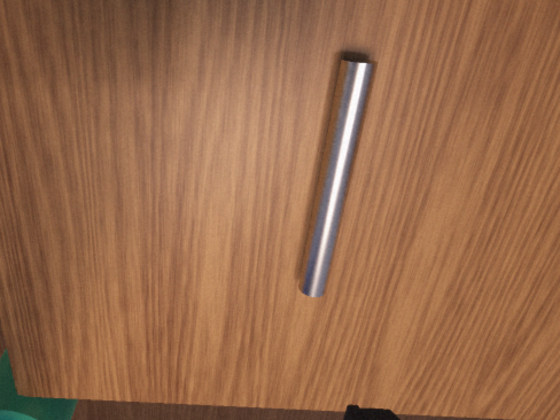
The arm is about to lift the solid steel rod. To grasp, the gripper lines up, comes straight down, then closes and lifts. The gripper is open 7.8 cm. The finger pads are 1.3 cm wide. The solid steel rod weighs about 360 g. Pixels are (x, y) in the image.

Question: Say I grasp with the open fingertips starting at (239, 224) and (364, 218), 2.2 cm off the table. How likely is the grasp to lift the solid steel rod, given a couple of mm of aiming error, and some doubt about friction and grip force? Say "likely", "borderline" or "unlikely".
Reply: unlikely
